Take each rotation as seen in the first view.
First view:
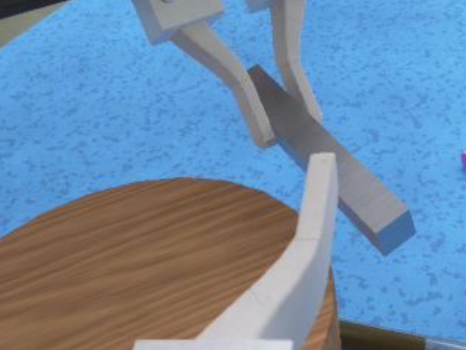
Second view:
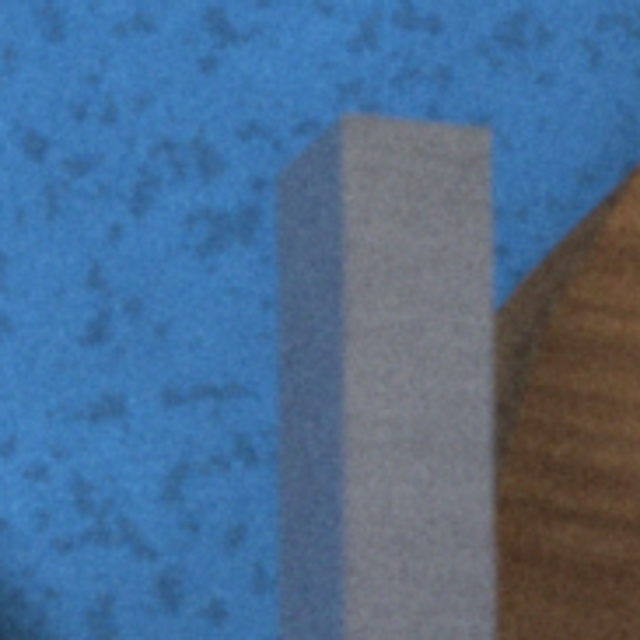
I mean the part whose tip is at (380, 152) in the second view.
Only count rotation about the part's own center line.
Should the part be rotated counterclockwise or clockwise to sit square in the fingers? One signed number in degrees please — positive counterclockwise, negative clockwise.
-14.1
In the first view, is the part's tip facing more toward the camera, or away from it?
toward
